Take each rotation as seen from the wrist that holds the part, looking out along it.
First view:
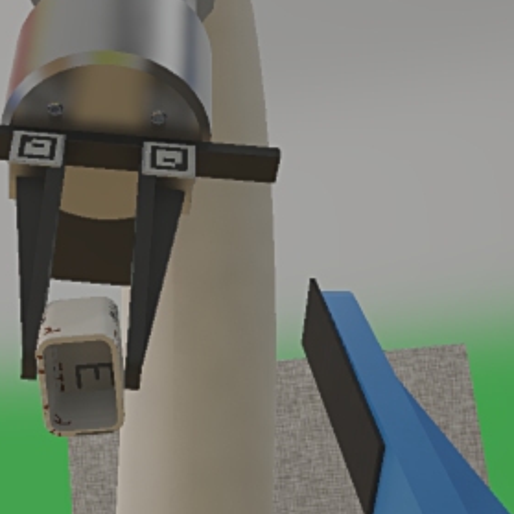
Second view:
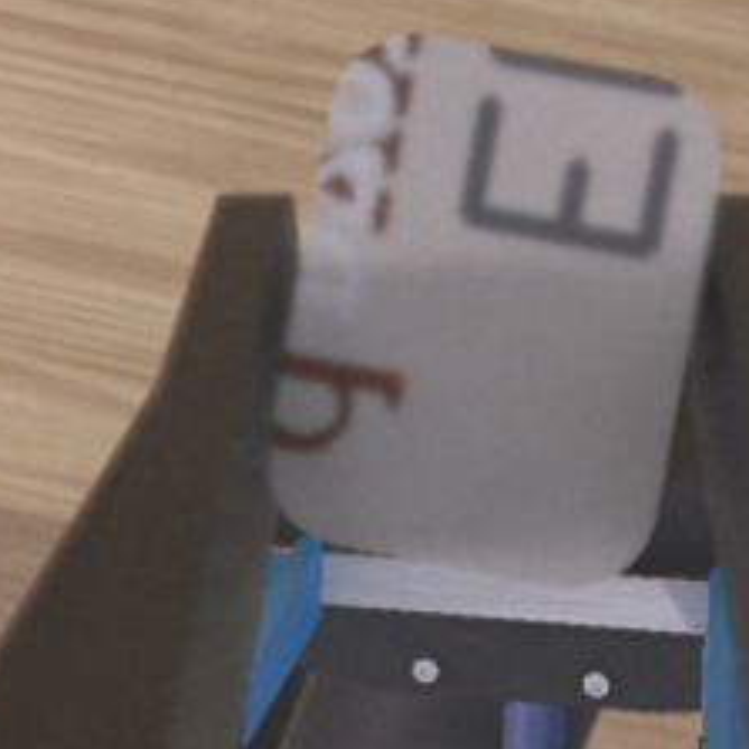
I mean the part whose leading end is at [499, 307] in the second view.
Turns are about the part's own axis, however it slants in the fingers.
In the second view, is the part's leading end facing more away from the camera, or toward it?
away

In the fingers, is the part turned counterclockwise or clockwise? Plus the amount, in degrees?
11 degrees clockwise

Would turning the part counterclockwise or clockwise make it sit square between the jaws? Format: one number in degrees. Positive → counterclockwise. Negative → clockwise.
11
